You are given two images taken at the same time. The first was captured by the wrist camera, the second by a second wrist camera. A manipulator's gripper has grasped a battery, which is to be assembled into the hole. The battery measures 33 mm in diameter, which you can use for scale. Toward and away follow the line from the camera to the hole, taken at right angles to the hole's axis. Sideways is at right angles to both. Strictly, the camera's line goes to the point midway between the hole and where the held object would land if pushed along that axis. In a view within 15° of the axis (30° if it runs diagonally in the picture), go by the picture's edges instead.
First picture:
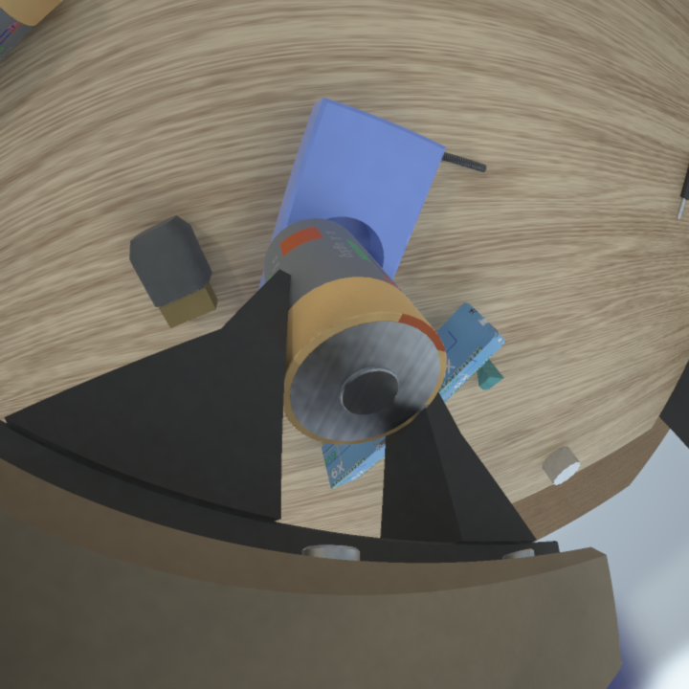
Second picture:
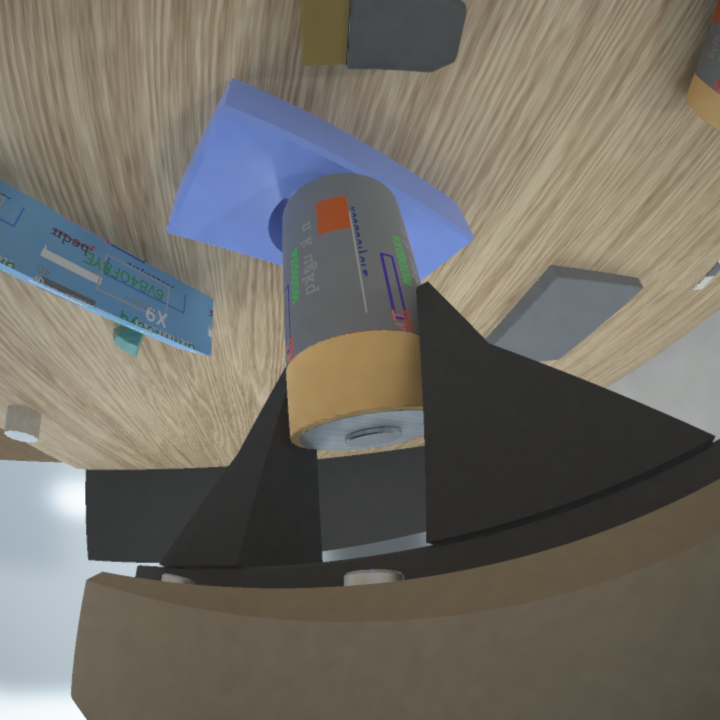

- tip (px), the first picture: (313, 266)
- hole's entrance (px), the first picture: (339, 261)
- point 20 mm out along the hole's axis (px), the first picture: (352, 283)
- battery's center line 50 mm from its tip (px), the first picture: (353, 355)
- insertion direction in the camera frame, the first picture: [-0.21, -0.54, 0.81]
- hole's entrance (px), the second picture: (321, 226)
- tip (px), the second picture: (341, 218)
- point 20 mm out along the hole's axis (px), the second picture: (329, 273)
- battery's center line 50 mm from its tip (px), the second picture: (365, 383)
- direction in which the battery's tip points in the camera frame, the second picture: [-0.13, -0.90, 0.42]
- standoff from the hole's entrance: 7.8 mm
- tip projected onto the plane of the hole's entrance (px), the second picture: (337, 201)
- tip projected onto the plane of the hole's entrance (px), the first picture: (310, 258)

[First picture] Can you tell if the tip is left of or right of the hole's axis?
left

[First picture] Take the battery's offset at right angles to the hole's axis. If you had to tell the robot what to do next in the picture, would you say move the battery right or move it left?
I'd say move it right.

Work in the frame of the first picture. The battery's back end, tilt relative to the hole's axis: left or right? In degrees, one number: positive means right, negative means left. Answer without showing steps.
0.9

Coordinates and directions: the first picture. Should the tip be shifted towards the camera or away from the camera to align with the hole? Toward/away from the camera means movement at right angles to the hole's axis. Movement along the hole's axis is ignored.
away

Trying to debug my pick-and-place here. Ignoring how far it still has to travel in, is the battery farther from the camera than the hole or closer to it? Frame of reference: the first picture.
Closer

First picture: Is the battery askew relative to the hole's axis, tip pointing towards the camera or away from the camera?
towards

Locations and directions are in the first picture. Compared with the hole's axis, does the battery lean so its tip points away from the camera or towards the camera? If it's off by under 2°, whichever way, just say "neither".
towards

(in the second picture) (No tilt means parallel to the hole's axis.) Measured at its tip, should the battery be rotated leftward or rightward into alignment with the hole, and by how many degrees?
Leftward, 2.5°

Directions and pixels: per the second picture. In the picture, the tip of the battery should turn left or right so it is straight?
left
